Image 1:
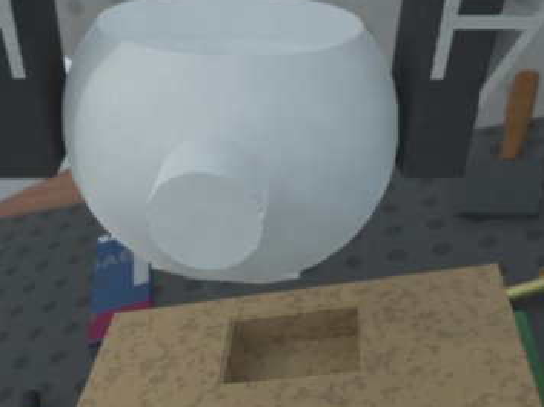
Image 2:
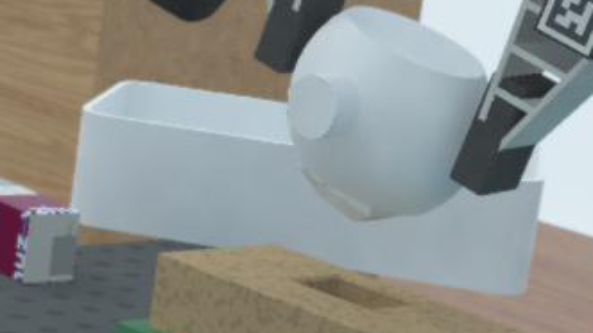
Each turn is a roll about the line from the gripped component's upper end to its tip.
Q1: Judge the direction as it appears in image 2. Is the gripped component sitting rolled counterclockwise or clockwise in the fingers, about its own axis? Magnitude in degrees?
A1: clockwise, 7°
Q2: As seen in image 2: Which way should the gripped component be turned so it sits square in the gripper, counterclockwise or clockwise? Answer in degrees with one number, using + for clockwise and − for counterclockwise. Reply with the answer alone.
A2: -7
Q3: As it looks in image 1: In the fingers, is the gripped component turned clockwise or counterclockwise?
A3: clockwise
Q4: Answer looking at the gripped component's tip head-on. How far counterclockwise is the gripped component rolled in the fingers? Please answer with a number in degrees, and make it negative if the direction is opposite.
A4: 7
